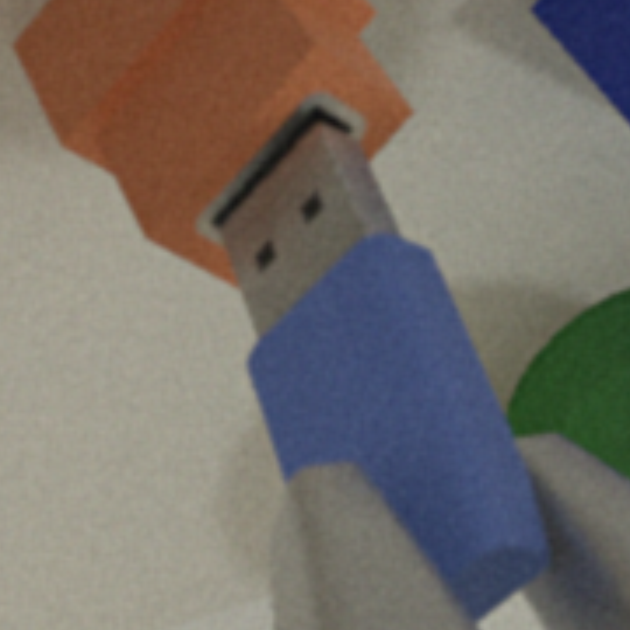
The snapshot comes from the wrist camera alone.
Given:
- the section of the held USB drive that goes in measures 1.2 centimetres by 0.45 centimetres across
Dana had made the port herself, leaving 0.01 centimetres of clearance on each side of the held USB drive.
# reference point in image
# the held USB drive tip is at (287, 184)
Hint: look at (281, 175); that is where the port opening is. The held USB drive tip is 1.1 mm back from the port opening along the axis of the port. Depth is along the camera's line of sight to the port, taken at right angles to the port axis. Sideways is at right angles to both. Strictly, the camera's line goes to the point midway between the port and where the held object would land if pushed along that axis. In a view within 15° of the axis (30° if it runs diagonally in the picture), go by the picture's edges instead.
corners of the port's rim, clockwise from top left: (315, 102), (355, 128), (248, 245), (207, 222)
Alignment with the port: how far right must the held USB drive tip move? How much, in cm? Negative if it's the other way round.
0.00
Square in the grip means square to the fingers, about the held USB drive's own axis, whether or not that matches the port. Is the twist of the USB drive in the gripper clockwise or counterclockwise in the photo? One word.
clockwise
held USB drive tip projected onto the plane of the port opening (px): (282, 176)
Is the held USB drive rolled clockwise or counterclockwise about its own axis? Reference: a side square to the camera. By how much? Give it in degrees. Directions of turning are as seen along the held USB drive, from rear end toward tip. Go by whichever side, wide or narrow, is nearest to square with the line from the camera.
counterclockwise, 33°
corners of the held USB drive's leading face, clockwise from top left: (317, 120), (359, 138), (258, 245), (215, 229)
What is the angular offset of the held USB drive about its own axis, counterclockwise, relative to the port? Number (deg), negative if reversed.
7
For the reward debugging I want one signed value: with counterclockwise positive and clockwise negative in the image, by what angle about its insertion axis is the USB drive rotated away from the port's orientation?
7°
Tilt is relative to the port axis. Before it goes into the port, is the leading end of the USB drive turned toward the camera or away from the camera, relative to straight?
toward
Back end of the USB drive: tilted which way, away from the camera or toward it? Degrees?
Away from the camera, 5°
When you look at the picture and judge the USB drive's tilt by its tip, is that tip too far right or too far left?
The tip is too far right.
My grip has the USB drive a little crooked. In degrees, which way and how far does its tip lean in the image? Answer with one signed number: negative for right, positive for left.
-7°
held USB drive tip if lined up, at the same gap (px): (286, 184)
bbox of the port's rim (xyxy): [207, 102, 355, 245]
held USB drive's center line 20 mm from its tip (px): (371, 395)
